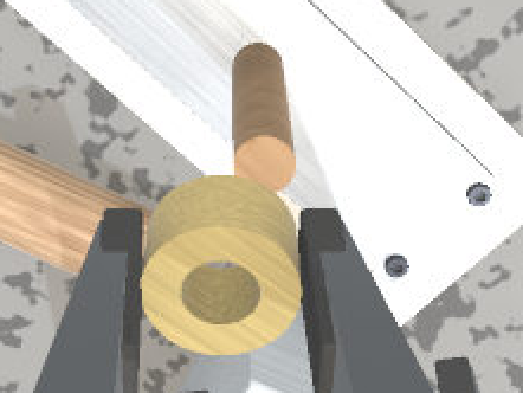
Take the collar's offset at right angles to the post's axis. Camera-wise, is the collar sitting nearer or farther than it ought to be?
farther
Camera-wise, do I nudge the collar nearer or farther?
nearer
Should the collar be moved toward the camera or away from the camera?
toward the camera
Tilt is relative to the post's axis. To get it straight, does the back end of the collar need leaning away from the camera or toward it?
Toward the camera
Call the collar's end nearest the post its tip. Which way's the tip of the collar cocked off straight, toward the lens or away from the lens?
Toward
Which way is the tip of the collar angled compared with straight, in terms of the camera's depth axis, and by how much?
Toward the camera, 8°
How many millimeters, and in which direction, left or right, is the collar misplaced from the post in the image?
8.0 mm, left
